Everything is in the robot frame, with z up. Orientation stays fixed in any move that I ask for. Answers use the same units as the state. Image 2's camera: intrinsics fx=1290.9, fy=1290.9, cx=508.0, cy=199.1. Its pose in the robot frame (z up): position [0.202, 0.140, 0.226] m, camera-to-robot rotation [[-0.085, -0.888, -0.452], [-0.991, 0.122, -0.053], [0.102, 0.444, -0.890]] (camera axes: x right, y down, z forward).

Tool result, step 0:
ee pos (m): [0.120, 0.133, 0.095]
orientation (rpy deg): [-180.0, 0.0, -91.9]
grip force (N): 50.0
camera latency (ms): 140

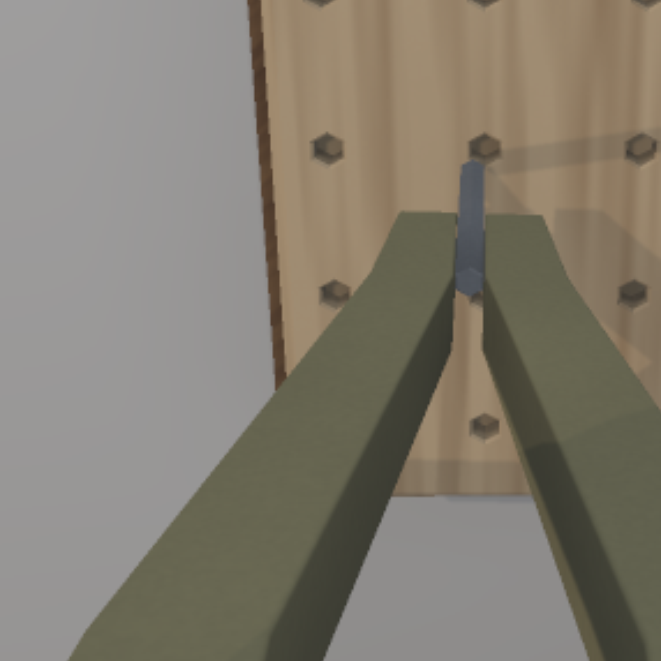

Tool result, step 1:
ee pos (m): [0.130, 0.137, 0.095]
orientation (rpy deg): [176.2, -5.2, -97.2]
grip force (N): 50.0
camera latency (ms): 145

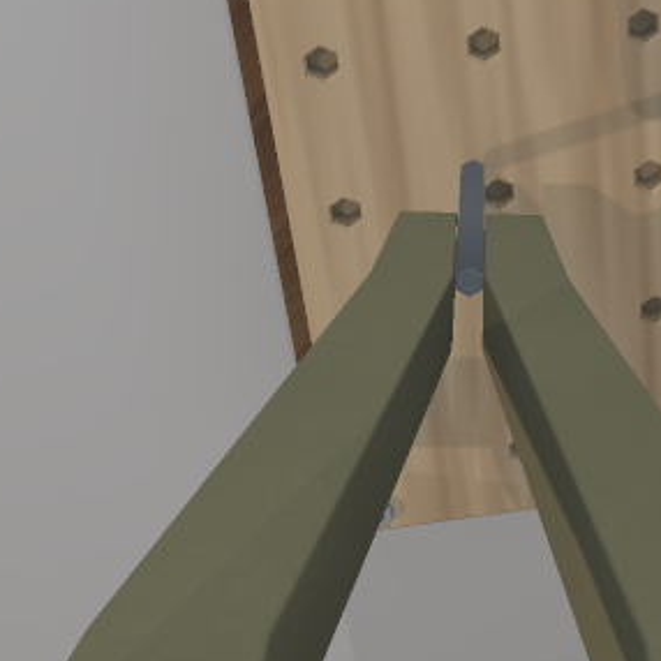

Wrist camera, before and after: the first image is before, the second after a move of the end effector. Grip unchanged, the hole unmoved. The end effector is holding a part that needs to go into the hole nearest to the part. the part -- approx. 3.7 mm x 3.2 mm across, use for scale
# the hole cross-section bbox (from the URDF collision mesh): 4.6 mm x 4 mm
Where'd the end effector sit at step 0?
[0.120, 0.133, 0.095]
